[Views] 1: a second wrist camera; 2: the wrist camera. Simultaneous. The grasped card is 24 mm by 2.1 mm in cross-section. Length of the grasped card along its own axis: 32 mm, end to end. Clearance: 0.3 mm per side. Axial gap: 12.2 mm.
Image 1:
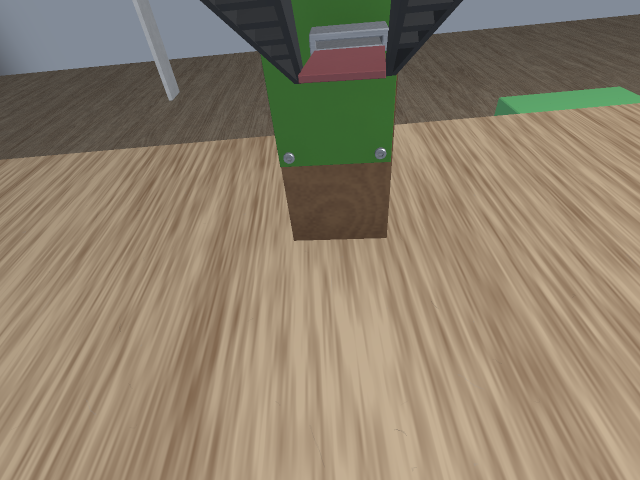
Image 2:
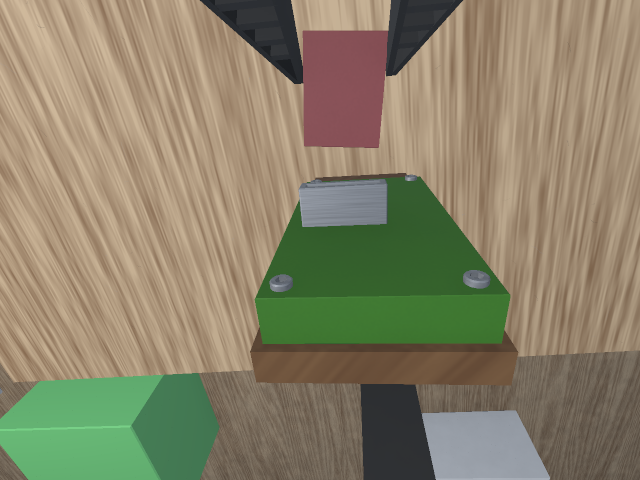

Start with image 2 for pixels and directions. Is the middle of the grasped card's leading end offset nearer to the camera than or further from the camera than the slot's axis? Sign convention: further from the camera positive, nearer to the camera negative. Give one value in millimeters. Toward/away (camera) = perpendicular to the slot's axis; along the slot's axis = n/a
0.0

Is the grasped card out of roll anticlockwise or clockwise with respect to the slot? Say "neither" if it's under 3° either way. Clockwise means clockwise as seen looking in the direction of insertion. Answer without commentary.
neither

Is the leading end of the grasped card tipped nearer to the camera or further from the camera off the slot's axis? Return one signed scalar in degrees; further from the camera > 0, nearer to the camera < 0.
+2

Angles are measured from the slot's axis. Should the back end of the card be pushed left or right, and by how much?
Left, 5°

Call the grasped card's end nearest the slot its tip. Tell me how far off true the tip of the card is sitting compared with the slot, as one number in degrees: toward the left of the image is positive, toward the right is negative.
5°
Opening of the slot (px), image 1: (348,43)
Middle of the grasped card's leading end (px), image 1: (349,51)
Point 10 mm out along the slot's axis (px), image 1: (349,49)
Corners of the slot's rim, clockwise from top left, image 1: (315,41), (382,36), (382,44), (316,49)
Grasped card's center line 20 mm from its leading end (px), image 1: (344,66)
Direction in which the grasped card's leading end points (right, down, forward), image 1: [0.13, -0.64, 0.76]
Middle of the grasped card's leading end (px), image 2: (341,146)
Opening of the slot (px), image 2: (342,183)
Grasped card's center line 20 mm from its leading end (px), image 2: (343,78)
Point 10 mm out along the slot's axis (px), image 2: (341,153)
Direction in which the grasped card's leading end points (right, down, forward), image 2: [-0.01, 0.89, 0.45]
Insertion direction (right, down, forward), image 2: [0.07, 0.91, 0.41]
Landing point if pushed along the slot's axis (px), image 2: (342,183)
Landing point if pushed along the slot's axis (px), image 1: (348,43)
